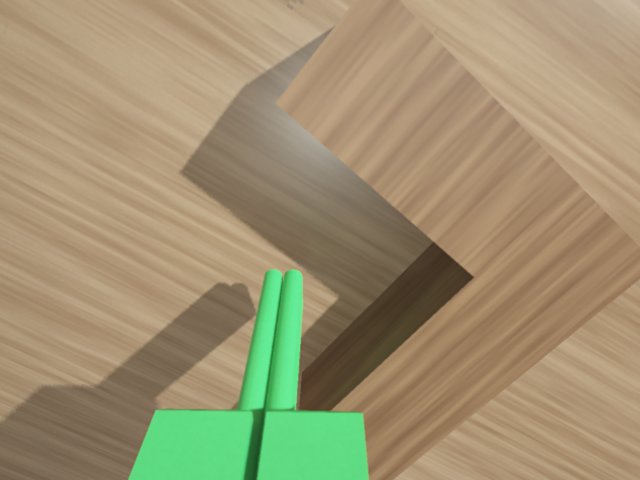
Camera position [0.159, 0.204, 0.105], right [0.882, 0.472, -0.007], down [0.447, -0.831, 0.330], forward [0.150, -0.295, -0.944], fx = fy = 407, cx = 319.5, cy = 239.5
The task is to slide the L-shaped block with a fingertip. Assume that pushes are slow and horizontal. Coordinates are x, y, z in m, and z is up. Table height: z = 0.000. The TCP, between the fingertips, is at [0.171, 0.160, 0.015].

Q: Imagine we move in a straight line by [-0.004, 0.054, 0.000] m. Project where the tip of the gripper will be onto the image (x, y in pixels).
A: [381, 74]

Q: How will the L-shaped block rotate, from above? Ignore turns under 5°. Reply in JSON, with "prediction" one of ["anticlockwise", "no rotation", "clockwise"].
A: {"prediction": "clockwise"}
